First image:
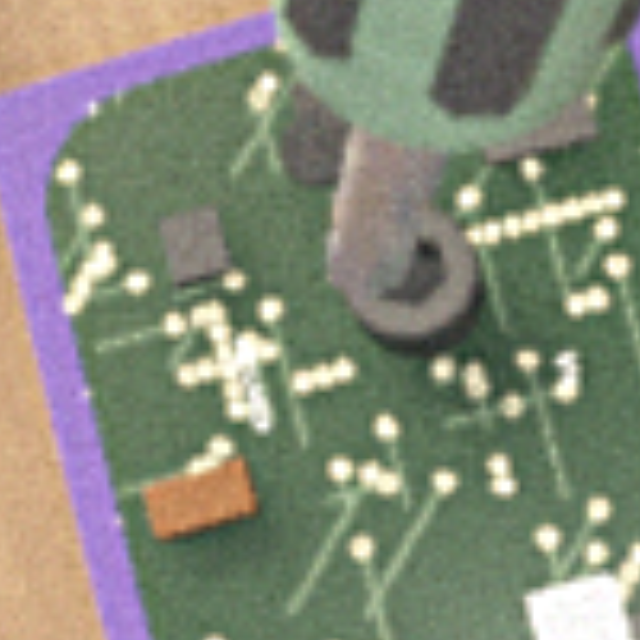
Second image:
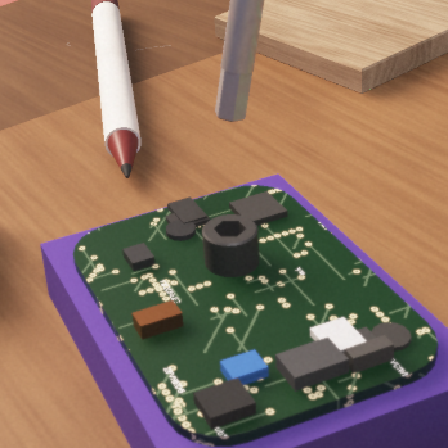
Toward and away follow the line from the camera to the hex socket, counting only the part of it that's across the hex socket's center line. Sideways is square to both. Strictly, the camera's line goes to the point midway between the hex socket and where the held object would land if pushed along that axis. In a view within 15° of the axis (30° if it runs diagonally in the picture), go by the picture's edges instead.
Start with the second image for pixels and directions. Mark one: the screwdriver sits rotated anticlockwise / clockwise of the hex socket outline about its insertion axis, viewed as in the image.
clockwise

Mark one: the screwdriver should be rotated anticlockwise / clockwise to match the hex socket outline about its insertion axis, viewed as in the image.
anticlockwise

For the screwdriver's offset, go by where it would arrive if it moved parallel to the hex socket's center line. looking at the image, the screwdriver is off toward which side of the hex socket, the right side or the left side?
the right side

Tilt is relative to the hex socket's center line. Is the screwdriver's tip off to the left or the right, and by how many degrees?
The left, 11°

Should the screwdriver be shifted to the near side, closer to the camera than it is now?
No

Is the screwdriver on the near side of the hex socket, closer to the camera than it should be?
Yes

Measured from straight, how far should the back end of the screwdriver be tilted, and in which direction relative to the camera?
5°, toward the camera
